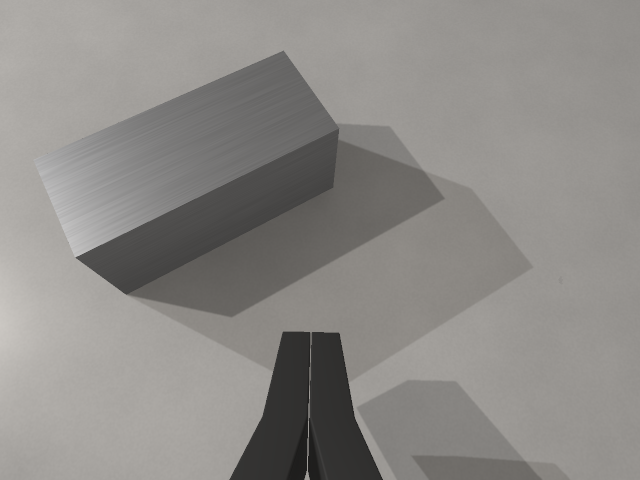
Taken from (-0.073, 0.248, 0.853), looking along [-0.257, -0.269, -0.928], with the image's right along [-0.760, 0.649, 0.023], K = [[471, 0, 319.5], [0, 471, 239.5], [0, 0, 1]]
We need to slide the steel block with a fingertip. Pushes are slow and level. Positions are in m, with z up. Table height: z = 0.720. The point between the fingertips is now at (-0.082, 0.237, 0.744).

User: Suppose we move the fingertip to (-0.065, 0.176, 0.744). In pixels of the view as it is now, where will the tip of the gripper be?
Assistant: (102, 214)

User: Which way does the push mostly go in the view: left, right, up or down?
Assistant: left

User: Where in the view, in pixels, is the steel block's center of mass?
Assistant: (203, 175)

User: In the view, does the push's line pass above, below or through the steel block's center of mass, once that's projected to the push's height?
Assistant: Below it

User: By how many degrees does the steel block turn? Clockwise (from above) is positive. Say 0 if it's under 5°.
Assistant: 25

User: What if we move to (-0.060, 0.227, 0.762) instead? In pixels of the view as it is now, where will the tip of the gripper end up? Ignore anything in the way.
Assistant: (185, 384)

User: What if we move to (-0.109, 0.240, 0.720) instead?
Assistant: (388, 318)

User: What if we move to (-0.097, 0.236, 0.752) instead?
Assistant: (360, 307)

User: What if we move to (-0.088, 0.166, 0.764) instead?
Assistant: (132, 93)

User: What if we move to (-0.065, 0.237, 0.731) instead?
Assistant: (257, 411)
